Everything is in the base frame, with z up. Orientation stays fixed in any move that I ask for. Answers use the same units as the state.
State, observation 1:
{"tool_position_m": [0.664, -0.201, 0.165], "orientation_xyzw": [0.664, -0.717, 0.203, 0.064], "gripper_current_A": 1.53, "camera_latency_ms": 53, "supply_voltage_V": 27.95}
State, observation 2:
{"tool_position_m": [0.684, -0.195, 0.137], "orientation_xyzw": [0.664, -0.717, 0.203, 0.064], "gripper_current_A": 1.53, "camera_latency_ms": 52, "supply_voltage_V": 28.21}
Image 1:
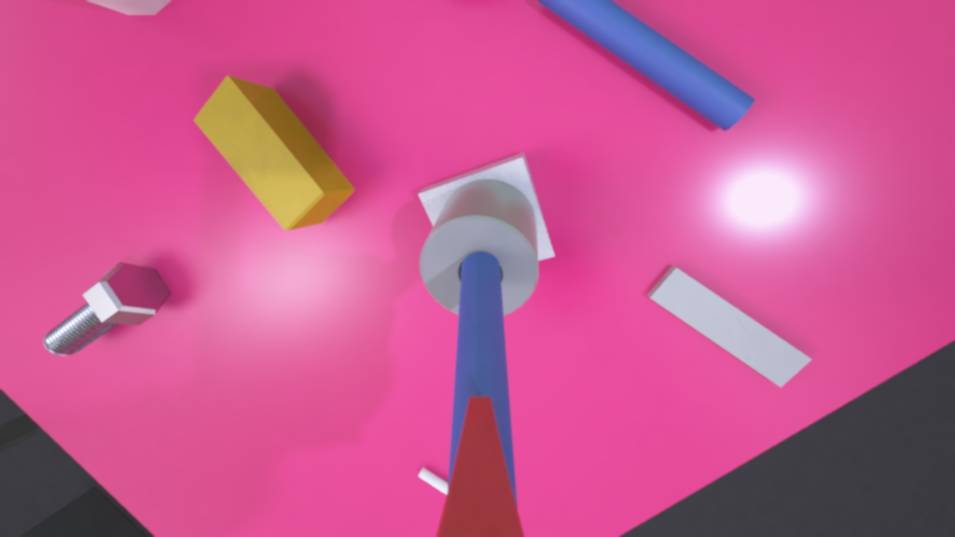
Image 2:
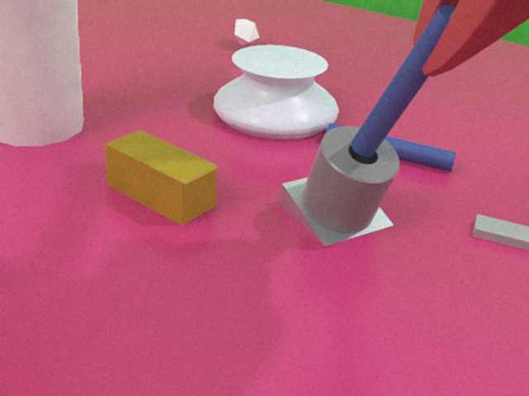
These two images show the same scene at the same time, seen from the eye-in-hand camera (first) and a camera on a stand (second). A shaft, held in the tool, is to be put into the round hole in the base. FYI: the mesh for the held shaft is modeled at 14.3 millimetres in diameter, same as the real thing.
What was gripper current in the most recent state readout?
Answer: 1.53 A
